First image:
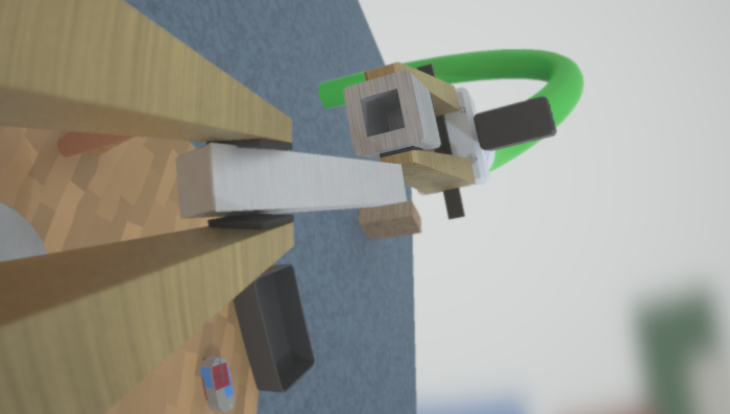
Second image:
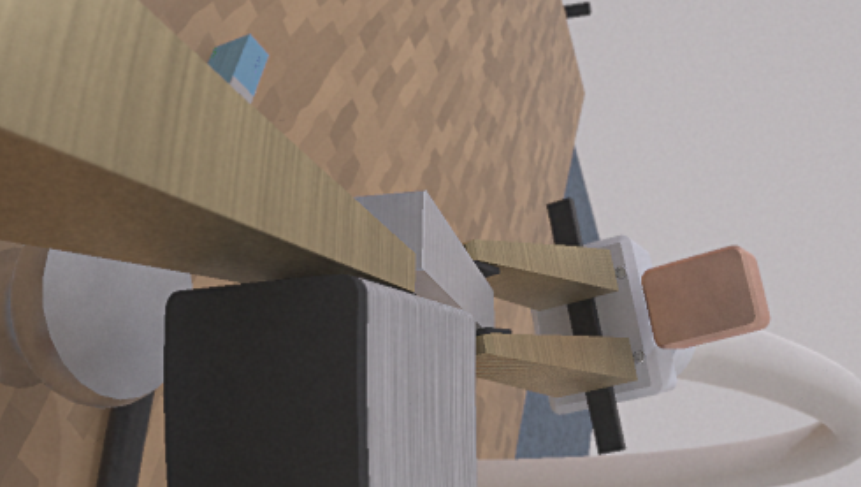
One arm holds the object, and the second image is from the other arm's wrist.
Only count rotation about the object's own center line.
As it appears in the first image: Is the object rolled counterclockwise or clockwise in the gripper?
Counterclockwise
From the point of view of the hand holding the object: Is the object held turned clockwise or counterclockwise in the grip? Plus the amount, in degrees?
Counterclockwise, 10°
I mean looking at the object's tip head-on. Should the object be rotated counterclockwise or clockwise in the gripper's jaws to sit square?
Counterclockwise
